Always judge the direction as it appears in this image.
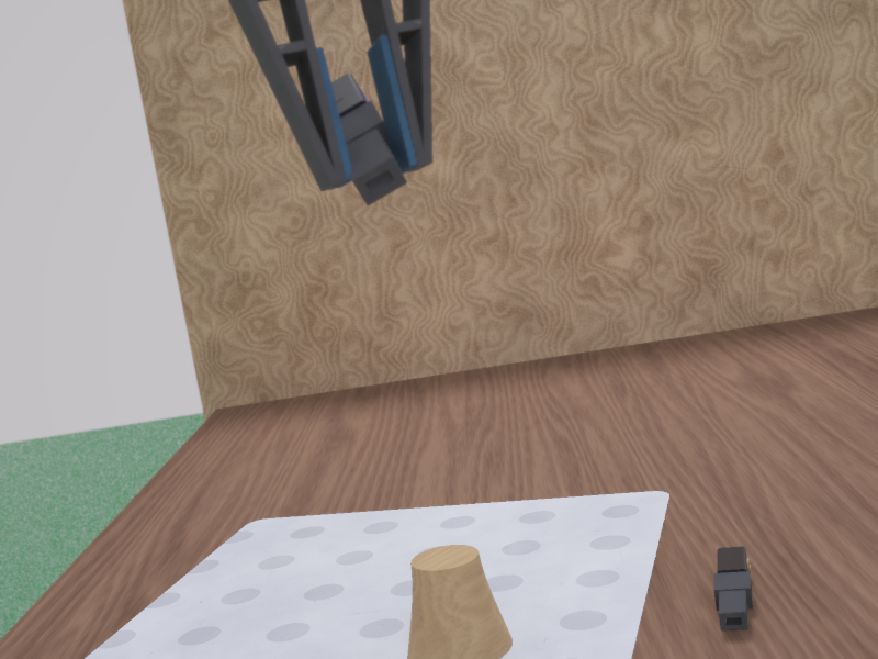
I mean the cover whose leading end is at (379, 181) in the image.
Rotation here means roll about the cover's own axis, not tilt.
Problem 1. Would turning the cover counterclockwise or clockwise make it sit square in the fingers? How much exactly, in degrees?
clockwise, 22°
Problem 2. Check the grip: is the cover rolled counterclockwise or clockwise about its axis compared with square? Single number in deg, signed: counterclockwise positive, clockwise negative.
22
